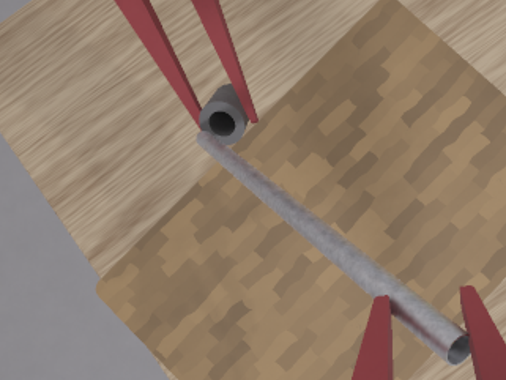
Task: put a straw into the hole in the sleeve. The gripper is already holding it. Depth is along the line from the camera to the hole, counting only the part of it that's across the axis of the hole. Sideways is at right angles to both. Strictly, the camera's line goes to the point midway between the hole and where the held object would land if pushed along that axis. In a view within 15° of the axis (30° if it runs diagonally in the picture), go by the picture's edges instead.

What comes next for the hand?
Tilt the straw's tail end 19° left and 16° away from the camera, pivoting on its leading end. Shift the straw 2.5 mm right and 7.2 mm towards the camera. Then guide it straight in.
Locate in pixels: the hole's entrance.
(222, 123)
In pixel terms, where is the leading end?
(205, 139)
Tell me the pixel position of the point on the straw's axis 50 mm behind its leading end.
(246, 173)
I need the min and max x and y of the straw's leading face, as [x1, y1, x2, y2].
[196, 130, 213, 148]
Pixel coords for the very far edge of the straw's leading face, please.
(201, 147)
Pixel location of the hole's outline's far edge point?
(216, 134)
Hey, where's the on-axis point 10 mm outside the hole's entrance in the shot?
(218, 130)
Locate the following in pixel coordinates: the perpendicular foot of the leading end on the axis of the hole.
(219, 128)
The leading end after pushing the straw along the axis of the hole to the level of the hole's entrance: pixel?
(208, 134)
